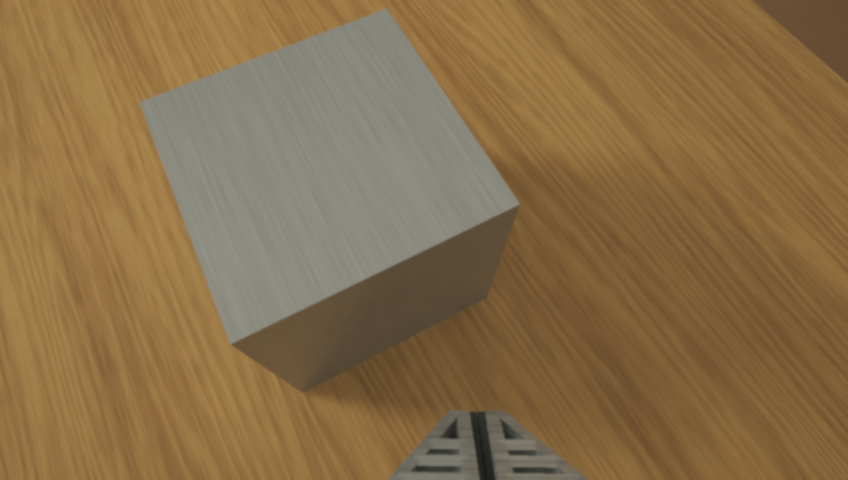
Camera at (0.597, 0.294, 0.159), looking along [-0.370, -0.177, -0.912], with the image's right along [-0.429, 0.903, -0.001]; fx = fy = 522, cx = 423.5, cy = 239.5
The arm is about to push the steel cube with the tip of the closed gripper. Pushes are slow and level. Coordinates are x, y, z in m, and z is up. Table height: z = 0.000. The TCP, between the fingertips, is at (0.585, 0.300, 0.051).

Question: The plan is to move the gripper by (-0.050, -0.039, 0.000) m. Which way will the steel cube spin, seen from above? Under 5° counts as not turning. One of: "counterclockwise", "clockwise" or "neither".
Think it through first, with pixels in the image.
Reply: The push goes from (476, 429) to (407, 161).
In the image, it goes mostly up.
The center of mass is at (341, 215). Projected to the push's height, it's at (329, 179).
The push's line passes right of the center of mass.
Pushing up, right of the center of mass, turns it counterclockwise.
Answer: counterclockwise

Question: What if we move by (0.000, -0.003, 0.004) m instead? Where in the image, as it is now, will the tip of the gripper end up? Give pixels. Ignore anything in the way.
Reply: (464, 421)

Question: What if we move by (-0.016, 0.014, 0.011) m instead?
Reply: (584, 376)

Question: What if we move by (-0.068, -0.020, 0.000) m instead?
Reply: (510, 133)

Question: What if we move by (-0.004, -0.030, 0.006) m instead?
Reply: (346, 337)
